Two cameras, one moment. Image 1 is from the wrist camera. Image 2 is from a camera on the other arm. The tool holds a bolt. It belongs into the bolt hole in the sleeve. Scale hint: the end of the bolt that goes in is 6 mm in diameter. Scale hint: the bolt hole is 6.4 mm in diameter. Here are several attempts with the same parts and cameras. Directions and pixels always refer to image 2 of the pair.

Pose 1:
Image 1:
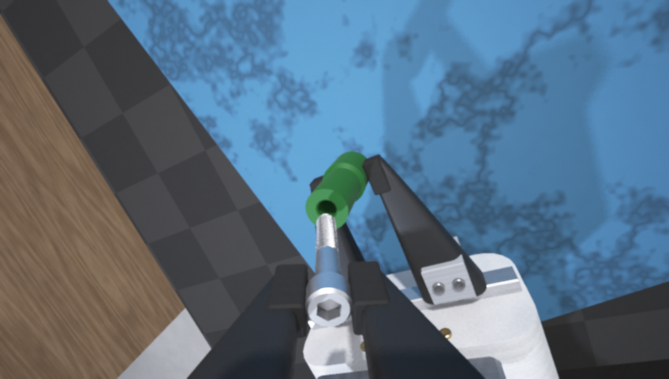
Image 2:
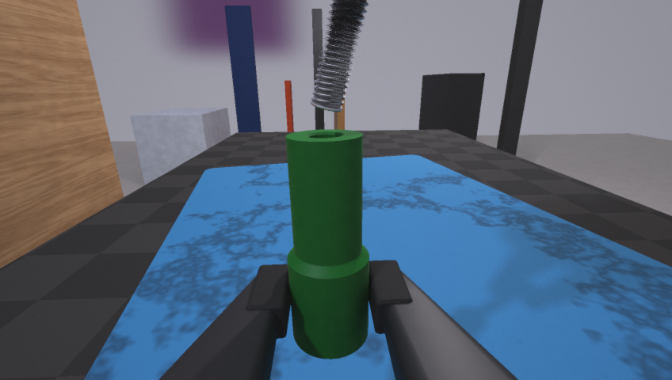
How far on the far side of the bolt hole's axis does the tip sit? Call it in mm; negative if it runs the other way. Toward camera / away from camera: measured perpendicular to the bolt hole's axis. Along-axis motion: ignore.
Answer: -2.1

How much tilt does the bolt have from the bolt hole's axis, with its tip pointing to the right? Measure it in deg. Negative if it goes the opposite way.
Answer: -15

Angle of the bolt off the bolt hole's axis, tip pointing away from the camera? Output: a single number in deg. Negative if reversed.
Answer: +6

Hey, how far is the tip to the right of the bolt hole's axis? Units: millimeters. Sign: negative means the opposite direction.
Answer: +0.5

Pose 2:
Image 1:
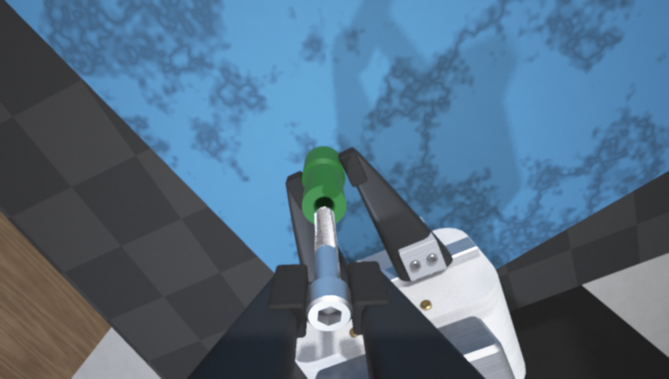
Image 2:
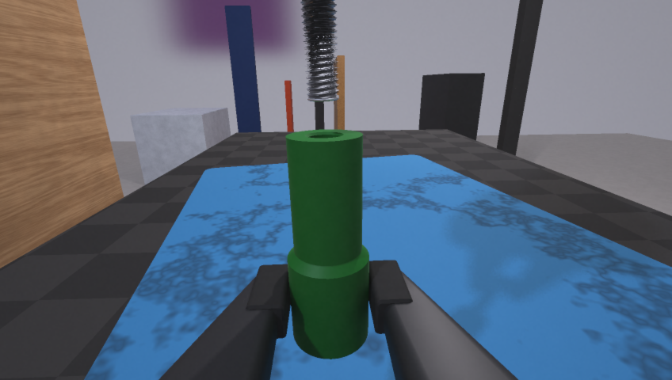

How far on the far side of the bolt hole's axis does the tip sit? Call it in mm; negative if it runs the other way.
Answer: 0.0

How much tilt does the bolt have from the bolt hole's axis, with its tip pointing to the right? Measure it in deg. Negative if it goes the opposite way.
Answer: +1

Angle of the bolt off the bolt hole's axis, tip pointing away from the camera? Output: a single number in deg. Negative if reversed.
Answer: +4

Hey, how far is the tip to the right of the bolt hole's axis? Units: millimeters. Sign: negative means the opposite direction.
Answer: 0.0

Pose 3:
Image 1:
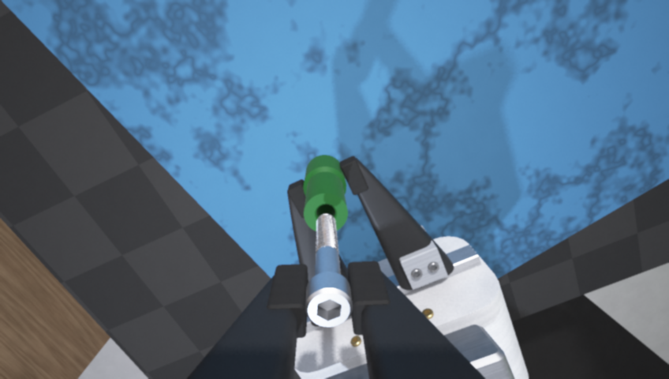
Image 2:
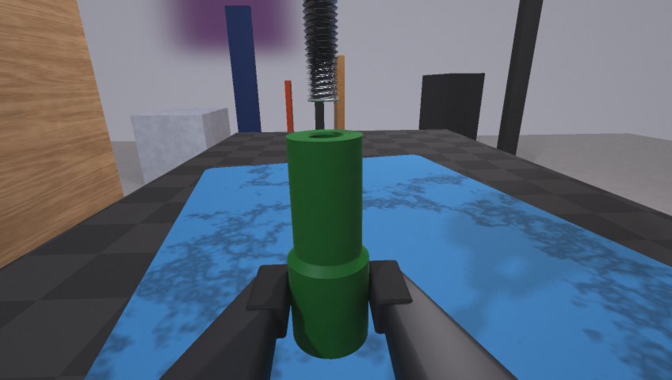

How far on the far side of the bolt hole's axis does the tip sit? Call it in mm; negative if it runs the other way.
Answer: 0.0

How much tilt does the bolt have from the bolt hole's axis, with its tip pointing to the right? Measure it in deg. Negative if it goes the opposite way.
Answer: 0

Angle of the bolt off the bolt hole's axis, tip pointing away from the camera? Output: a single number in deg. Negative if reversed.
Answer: 0

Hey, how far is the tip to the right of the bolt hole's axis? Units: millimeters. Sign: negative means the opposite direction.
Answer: 0.0

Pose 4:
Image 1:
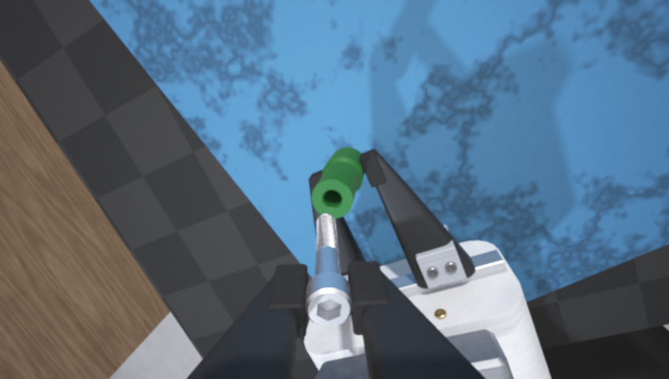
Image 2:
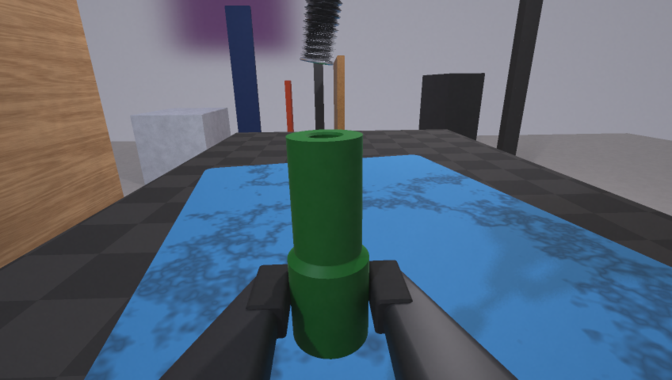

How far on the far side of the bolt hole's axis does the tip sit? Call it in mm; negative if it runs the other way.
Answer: -2.5

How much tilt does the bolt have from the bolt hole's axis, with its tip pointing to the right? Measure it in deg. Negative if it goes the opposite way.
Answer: -10

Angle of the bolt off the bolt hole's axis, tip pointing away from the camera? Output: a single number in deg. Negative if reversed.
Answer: +5

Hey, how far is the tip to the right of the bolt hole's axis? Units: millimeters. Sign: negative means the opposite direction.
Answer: -1.0

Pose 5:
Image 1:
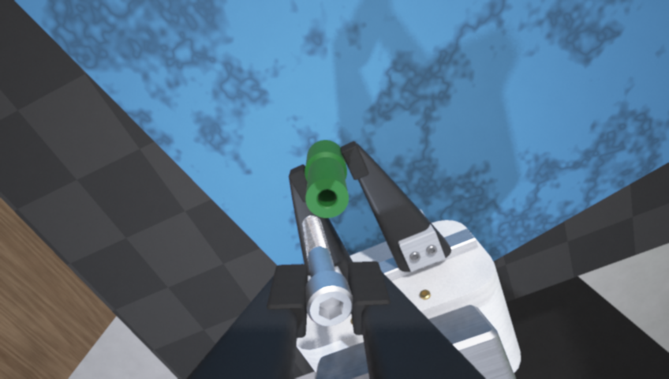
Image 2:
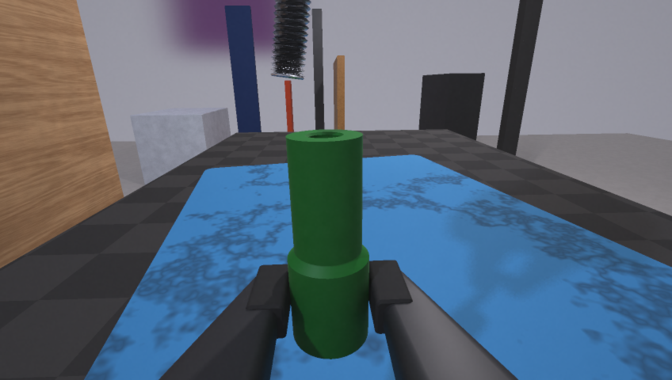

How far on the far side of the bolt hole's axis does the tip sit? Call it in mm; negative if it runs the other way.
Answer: -0.9

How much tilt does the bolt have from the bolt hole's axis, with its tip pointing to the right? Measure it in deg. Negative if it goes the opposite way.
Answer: -8

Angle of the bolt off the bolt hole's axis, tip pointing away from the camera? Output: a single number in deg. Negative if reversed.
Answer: 0

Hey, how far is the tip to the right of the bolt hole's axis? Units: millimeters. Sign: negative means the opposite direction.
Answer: -6.1

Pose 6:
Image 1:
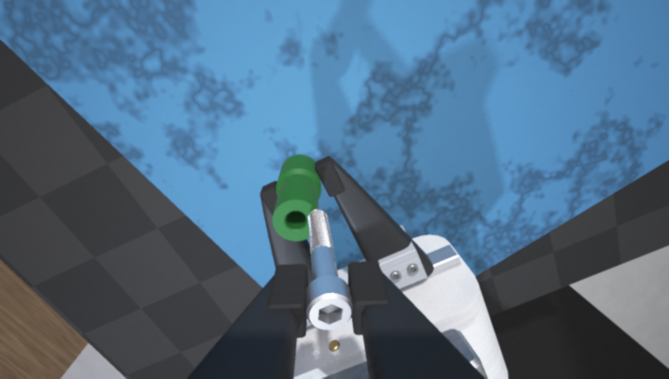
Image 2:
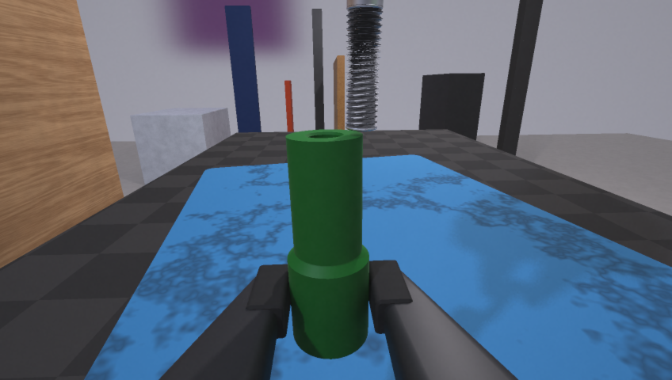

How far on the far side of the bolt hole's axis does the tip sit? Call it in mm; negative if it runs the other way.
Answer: -0.9

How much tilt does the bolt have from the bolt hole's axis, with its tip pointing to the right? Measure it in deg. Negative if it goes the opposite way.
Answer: -1

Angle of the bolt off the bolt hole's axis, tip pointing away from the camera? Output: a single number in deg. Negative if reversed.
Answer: +3

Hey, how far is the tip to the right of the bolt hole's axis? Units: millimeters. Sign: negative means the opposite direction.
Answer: +6.8
